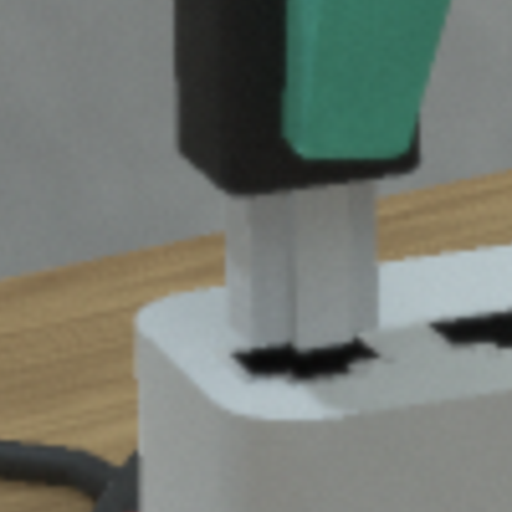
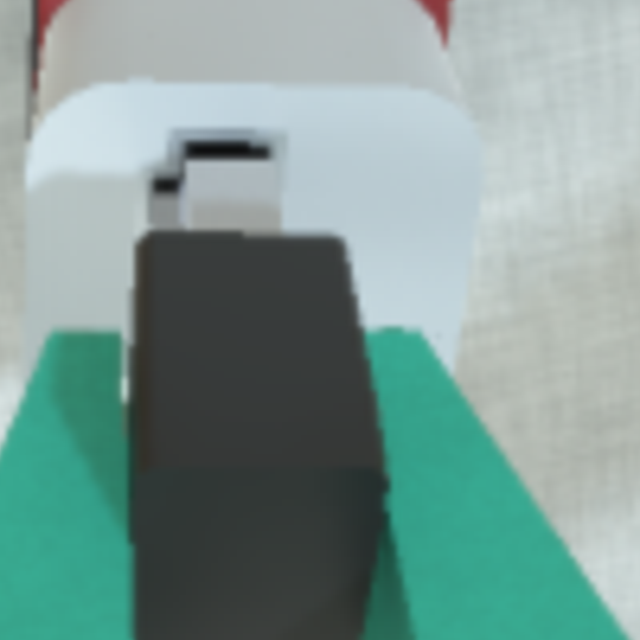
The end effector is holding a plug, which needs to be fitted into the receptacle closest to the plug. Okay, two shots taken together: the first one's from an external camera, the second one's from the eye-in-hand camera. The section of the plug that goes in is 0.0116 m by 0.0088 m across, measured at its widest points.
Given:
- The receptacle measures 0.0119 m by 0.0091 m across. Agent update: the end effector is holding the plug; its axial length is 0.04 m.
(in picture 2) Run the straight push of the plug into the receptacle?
Yes. It's lined up and straight, so push it straight in.
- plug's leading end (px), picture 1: (303, 328)
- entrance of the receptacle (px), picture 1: (304, 356)
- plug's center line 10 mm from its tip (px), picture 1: (300, 219)
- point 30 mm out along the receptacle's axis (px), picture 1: (296, 26)
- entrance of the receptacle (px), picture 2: (222, 206)
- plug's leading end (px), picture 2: (224, 223)
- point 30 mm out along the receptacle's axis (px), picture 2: (241, 451)
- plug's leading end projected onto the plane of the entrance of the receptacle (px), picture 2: (222, 206)
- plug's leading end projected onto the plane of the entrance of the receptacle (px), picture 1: (303, 356)
